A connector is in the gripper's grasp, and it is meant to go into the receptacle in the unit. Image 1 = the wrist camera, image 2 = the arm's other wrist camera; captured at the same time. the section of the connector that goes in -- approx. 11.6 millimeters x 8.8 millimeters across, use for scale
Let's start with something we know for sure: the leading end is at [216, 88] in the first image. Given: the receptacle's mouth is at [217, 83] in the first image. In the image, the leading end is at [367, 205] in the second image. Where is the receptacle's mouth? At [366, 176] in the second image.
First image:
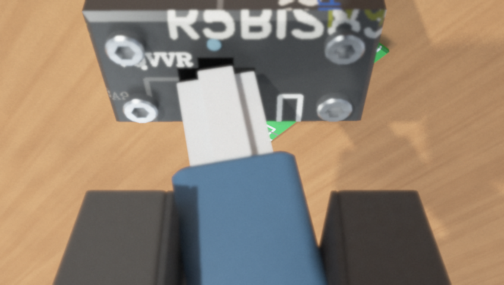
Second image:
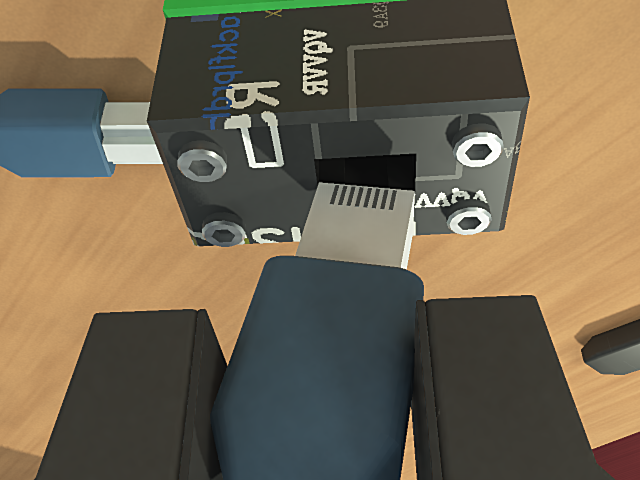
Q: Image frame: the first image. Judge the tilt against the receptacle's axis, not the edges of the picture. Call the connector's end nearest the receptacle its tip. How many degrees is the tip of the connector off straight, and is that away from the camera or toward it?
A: 9°, toward the camera

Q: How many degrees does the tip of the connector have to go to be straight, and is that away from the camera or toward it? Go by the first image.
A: 9°, away from the camera

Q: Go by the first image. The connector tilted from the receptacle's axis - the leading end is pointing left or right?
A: left

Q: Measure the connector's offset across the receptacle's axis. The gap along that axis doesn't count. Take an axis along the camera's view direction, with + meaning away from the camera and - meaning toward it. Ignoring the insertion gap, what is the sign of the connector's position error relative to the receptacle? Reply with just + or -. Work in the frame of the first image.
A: -
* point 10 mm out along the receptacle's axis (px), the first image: [214, 132]
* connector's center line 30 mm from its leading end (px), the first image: [254, 278]
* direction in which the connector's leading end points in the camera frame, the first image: [-0.19, -0.87, 0.45]
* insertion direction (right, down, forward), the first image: [0.00, -0.79, 0.61]
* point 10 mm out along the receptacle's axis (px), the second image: [369, 241]
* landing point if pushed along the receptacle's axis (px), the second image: [366, 187]
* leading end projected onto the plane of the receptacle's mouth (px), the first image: [217, 74]

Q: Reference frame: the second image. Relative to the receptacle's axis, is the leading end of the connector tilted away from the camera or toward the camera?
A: away
